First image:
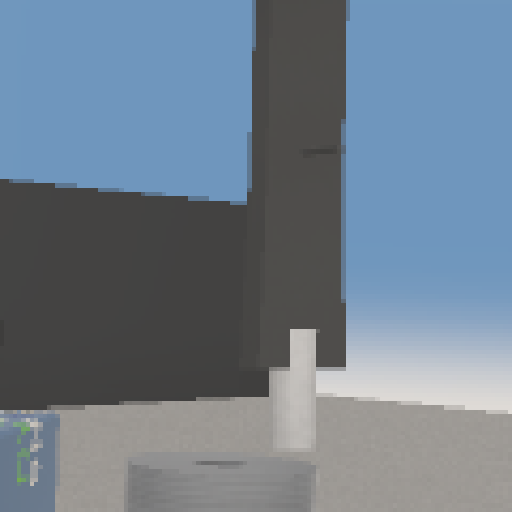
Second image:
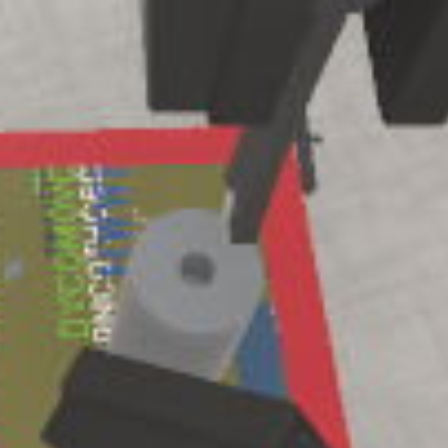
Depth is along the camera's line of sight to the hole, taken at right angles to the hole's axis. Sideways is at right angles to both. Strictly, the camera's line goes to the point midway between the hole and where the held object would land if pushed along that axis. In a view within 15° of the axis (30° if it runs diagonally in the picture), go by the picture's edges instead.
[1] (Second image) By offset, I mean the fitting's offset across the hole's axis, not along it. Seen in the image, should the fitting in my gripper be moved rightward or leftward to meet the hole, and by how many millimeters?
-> Leftward, 2 mm
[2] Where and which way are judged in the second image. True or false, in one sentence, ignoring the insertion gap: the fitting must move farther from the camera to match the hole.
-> False, it must not move farther from the camera.
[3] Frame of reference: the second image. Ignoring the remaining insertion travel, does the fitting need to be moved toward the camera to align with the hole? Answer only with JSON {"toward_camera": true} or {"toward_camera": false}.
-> {"toward_camera": true}
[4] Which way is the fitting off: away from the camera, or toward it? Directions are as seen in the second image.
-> away
